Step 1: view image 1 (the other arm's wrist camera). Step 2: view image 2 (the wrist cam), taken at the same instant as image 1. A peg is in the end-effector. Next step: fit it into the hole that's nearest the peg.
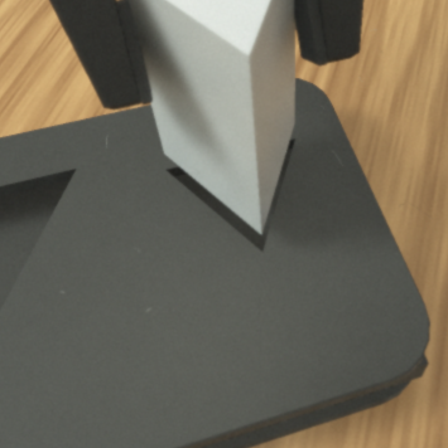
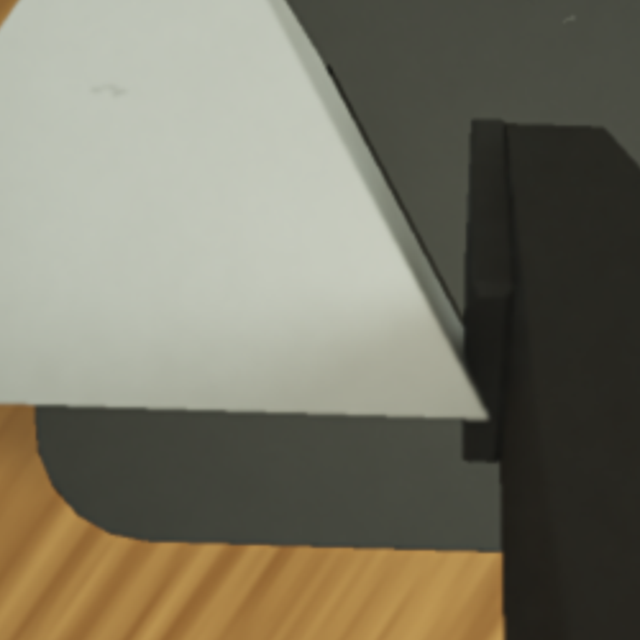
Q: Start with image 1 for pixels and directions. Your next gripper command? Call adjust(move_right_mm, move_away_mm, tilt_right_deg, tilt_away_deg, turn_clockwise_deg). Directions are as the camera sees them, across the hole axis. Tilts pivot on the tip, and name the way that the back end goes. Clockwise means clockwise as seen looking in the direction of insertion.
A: adjust(-0.2, 0.0, 0, 0, 0)
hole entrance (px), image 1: (241, 184)
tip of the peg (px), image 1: (240, 167)
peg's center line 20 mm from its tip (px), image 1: (234, 112)
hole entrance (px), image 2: (321, 239)
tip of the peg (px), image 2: (310, 236)
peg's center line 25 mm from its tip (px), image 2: (260, 225)
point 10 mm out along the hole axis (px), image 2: (307, 236)
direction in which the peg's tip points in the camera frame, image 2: [-0.01, 0.10, 1.00]
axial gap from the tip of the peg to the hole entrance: 6.7 mm
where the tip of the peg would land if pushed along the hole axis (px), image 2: (319, 238)
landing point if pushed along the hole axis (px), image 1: (242, 184)
